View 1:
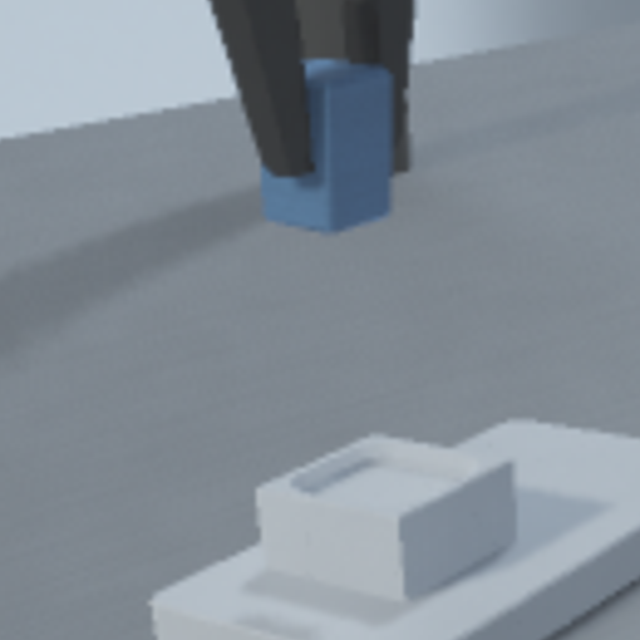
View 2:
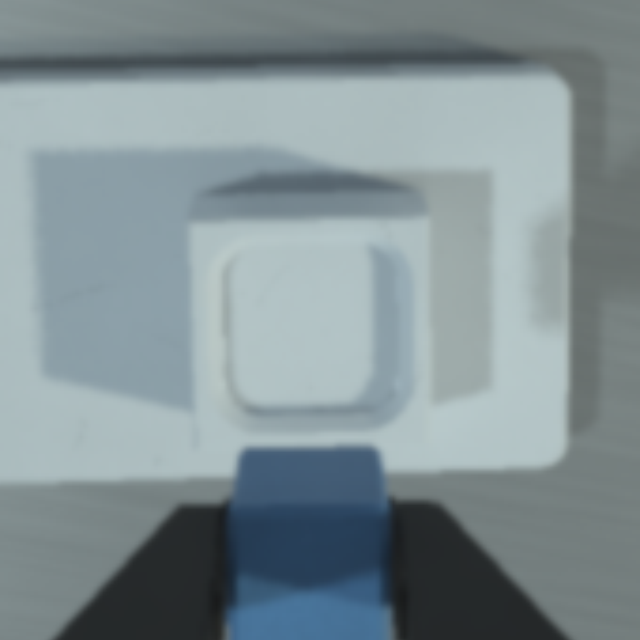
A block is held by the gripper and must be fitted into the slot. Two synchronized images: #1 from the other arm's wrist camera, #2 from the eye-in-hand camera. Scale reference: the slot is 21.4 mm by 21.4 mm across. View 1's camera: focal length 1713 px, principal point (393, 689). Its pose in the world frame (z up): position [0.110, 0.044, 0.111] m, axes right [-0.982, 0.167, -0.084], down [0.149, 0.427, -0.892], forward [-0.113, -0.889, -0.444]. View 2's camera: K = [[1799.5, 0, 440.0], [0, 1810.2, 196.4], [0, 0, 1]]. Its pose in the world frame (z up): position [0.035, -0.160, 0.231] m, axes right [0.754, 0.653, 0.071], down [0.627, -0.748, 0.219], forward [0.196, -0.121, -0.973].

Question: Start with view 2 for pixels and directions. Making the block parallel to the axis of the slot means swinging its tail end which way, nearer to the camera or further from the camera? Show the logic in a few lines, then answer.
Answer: If it were straight, the block would be seen about 23° from end-on
It's seen about 17° from end-on
Its tail end leans 23 - 17 = 6° nearer to the camera, so its leading end points further from the camera
=> Further

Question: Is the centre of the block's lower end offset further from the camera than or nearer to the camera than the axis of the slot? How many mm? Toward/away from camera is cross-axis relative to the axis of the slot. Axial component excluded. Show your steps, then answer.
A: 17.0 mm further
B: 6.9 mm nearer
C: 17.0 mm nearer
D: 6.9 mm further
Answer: View 2: leading end at (310, 513), slot at (310, 334)
View 1: leading end at (328, 219), slot at (384, 473)
Let g be the gap along the axis, d the offset away from view 2's camera, and s the offset to the right in view 2
s ≈ -0.1 mm
In view 2 it looks 17.9 mm out along the axis: 0.29 g + 0.96 d = 17.9
In view 1 it looks 38.2 mm out along the axis: 0.94 g + 0.22 d - 0.24 s = 38.2
Solving: g = 39.0 mm, d = 6.9 mm
=> D
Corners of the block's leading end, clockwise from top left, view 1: (267, 221), (325, 204), (387, 217), (331, 235)
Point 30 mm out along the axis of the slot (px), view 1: (367, 282)
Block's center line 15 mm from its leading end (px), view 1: (325, 115)
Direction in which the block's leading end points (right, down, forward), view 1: [0.01, 0.87, 0.50]
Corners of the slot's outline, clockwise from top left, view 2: (218, 249), (398, 246), (400, 417), (224, 421)
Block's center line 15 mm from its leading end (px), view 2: (309, 562)
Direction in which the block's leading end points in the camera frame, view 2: [-0.07, -0.13, 0.99]
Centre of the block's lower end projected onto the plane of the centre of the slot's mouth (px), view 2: (310, 388)
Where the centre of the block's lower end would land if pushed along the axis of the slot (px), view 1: (352, 466)

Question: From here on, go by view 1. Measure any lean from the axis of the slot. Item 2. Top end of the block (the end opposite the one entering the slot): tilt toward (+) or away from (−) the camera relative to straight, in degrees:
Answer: 4°

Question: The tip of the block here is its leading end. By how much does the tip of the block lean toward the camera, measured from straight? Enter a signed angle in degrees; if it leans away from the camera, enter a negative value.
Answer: -4°

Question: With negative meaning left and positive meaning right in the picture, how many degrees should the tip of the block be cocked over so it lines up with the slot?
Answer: 4°
